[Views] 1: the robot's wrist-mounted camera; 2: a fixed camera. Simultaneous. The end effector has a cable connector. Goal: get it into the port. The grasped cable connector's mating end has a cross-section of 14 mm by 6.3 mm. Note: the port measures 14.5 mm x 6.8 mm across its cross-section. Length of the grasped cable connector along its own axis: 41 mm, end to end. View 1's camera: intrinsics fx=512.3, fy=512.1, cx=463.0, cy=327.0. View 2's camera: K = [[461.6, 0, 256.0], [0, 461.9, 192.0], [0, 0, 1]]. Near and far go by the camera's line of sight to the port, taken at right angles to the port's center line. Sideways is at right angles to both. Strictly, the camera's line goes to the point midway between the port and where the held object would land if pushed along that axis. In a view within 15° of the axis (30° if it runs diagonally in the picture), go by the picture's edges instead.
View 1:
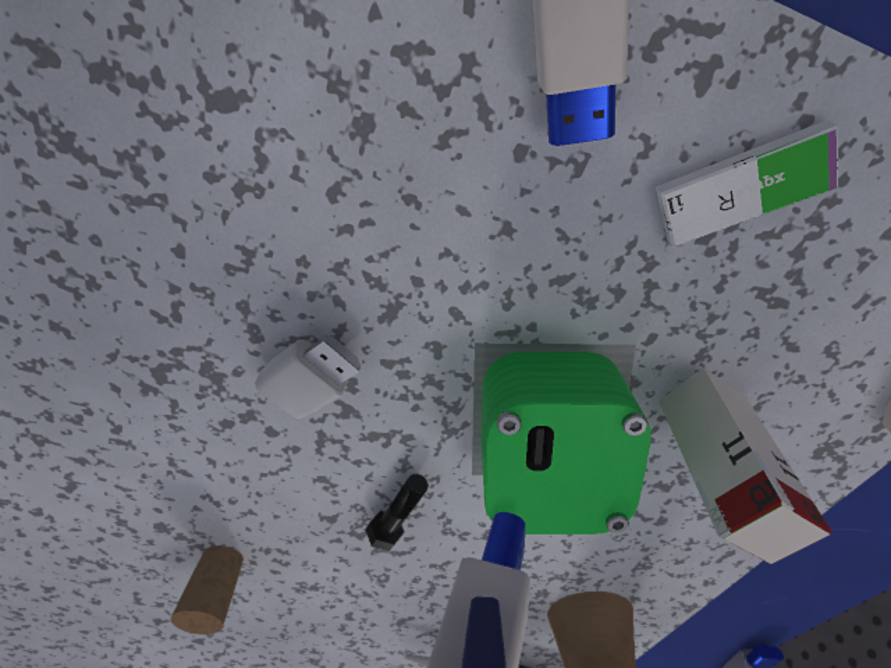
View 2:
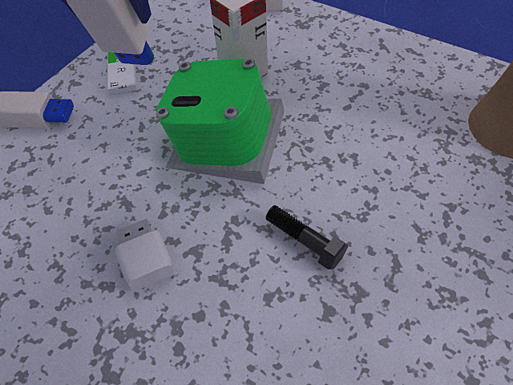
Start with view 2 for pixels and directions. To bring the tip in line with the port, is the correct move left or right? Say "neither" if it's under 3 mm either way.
Right
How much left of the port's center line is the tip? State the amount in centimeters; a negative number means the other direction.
1.03
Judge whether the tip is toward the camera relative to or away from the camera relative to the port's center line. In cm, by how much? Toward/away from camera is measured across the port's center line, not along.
Toward, 0.58 cm
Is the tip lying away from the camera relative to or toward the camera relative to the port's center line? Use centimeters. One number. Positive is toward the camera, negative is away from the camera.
0.58
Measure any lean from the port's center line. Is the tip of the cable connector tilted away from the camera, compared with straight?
Yes
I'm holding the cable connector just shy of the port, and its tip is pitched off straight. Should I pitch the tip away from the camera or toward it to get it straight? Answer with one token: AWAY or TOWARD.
TOWARD
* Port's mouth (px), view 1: [539, 448]
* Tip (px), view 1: [509, 534]
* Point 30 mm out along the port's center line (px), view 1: [559, 540]
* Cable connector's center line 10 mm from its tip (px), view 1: [497, 582]
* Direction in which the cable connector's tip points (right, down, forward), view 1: [0.29, -0.55, 0.79]
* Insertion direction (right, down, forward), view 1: [0.00, -0.41, 0.91]
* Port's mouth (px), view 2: [186, 101]
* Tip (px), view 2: [136, 57]
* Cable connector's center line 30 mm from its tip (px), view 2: [103, 3]
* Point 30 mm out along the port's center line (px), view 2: [159, 45]
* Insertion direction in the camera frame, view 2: [0.23, 0.59, 0.77]
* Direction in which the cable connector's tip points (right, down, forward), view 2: [0.12, 0.32, 0.94]
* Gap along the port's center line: 3.30 cm
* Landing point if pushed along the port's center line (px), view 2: [169, 118]
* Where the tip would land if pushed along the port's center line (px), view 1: [498, 433]
